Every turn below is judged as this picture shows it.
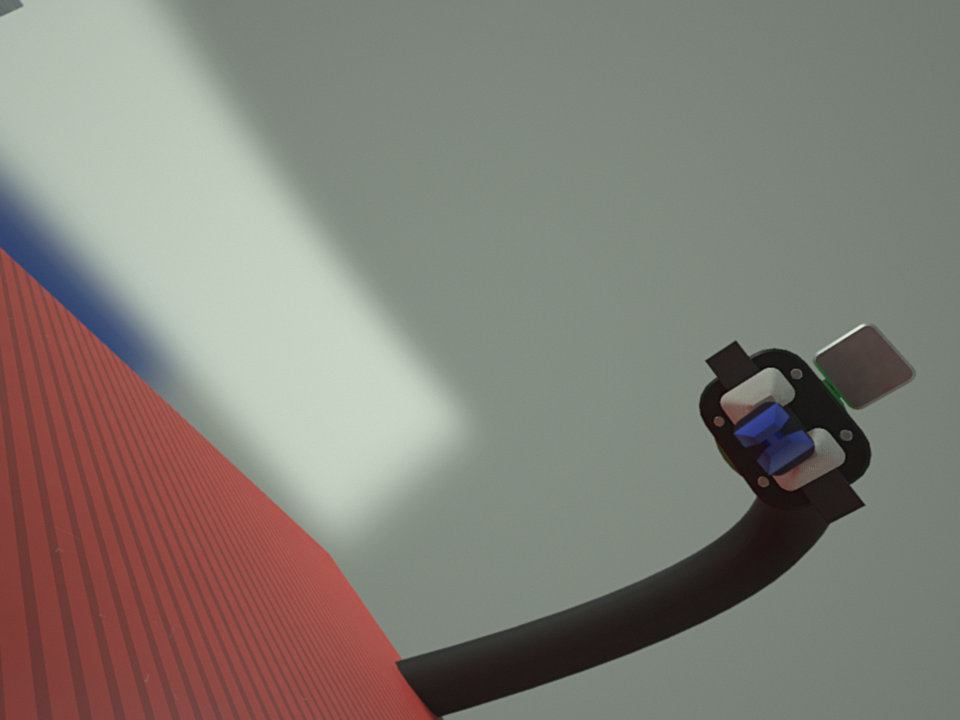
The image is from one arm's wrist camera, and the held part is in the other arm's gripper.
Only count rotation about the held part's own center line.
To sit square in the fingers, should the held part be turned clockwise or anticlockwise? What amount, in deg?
clockwise, 4°
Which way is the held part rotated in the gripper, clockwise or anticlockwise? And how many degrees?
anticlockwise, 4°
